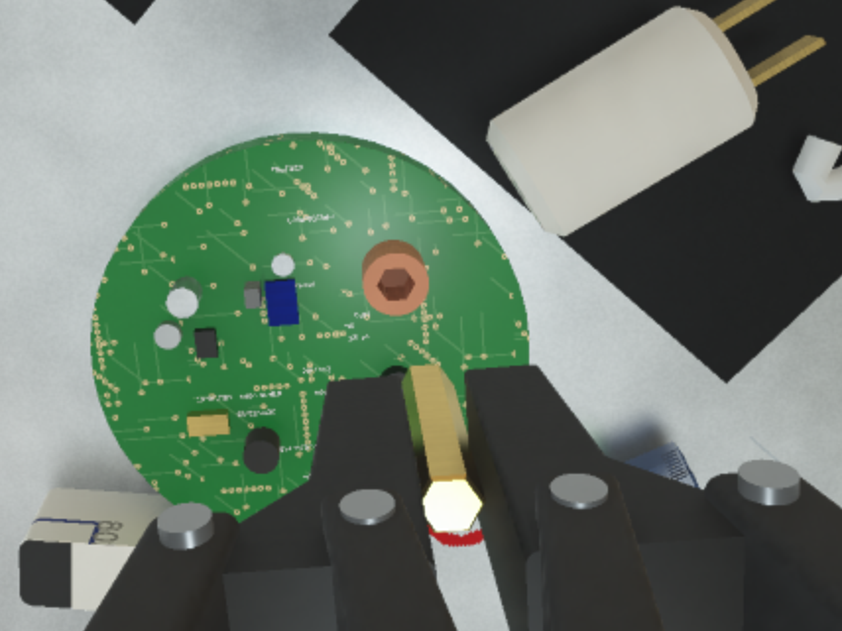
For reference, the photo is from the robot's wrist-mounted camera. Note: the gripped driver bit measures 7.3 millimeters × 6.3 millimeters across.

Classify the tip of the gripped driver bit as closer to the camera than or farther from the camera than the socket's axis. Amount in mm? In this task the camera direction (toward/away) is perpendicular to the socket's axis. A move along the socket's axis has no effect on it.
Closer, 10 mm
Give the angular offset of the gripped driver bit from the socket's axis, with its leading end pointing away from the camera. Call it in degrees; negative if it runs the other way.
1
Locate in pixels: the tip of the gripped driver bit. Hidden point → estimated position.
(425, 386)
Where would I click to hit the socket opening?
(396, 284)
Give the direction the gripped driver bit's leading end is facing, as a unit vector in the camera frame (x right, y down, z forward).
[0.04, -0.23, 0.97]
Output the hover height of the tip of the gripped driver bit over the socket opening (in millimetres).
72 mm
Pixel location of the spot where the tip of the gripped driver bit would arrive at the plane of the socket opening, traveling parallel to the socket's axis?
(391, 237)
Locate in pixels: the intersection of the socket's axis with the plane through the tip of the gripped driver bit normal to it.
(431, 455)
